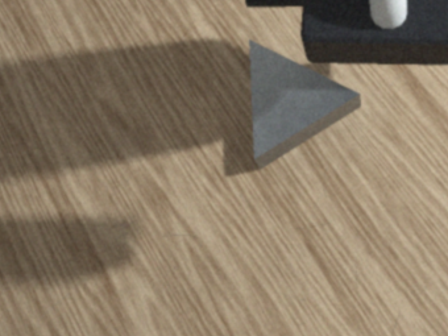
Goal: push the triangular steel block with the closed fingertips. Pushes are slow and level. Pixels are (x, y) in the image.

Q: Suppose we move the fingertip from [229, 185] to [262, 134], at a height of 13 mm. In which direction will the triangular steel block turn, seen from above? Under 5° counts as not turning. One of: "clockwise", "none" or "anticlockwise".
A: anticlockwise
